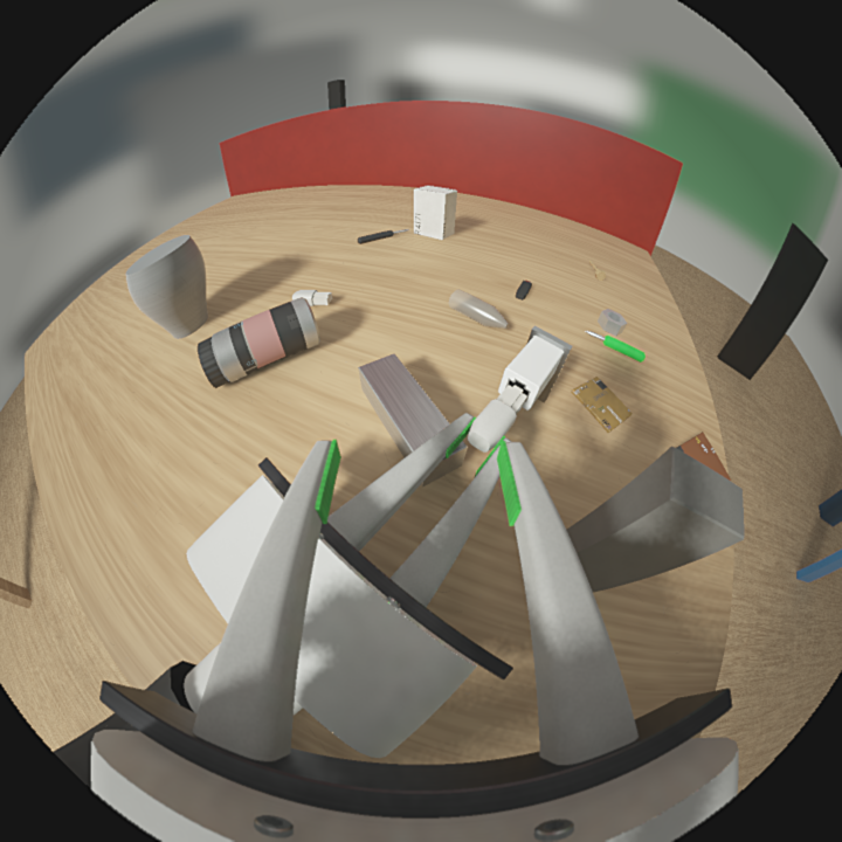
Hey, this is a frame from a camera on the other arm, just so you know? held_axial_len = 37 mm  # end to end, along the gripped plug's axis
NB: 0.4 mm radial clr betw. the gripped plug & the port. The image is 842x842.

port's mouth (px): (517, 390)

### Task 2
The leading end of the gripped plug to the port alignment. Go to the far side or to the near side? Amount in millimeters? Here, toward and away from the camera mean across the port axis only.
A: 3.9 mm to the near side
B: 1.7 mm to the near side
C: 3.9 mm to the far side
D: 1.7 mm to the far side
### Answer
D
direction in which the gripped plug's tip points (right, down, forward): [0.64, -0.62, 0.45]
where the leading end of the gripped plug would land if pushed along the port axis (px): (520, 389)
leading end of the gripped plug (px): (516, 394)

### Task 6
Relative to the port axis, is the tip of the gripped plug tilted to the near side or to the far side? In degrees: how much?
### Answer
0°
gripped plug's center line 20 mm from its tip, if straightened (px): (497, 418)
